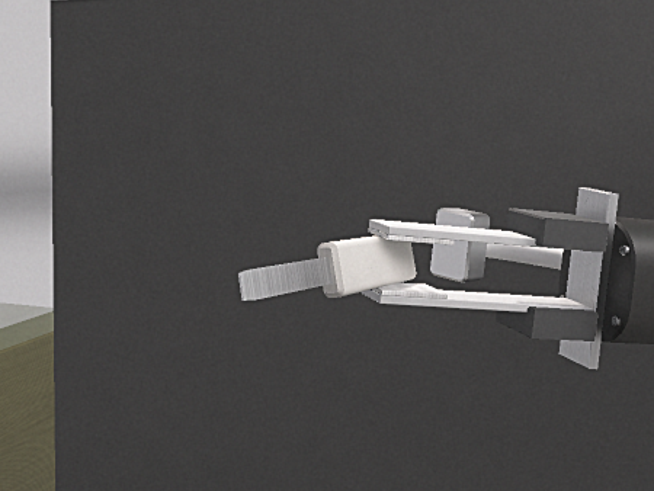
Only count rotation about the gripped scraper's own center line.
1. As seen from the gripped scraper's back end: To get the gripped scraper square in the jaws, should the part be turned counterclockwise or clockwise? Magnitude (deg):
counterclockwise, 18 deg
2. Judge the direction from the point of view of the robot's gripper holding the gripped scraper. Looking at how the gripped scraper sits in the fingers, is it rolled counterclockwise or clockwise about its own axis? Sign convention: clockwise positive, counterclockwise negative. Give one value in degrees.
18
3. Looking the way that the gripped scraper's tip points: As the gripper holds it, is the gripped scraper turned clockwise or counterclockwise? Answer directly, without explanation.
clockwise
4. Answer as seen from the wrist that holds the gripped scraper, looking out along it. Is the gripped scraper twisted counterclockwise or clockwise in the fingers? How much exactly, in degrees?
clockwise, 18 deg
